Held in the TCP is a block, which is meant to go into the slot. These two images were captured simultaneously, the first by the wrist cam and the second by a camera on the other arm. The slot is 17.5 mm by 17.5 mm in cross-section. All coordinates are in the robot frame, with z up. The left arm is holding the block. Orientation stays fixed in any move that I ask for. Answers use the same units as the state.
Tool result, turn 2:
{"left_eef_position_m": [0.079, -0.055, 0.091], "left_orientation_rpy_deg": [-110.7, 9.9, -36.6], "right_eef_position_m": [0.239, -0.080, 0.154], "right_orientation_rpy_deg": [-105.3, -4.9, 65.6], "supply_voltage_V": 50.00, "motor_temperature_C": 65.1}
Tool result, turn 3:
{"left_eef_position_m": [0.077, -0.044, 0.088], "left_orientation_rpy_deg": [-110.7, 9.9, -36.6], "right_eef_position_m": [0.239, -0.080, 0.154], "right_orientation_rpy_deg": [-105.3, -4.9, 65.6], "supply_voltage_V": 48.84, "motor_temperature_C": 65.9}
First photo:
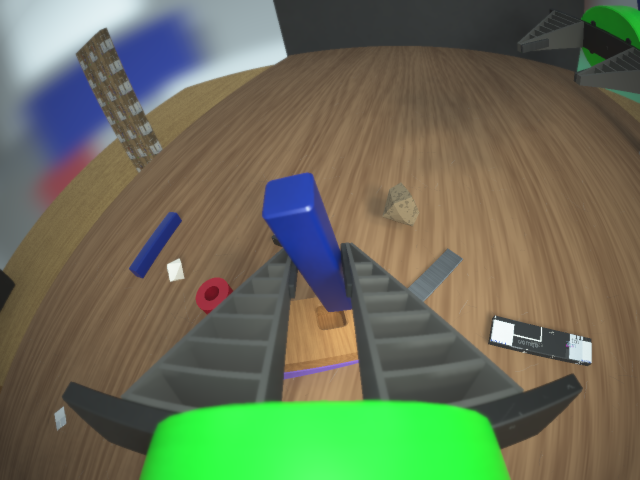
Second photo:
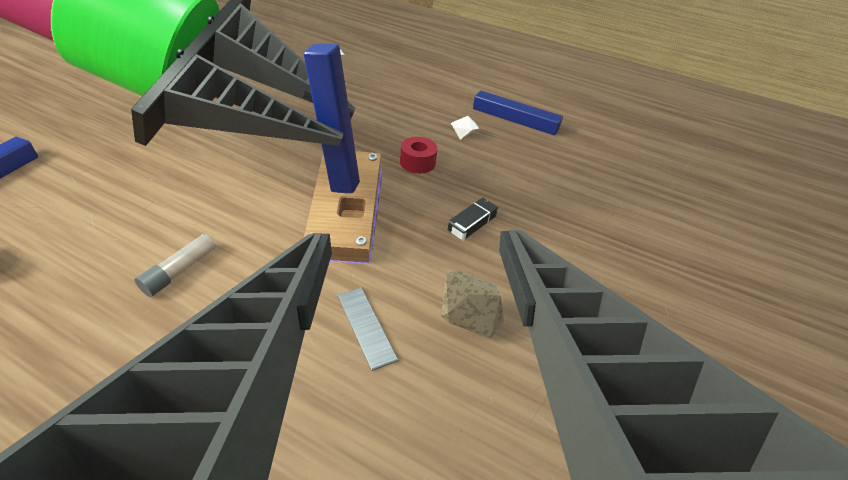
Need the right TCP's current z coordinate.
0.154 m
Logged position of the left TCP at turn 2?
[0.079, -0.055, 0.091]
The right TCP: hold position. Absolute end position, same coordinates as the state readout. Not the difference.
[0.239, -0.080, 0.154]
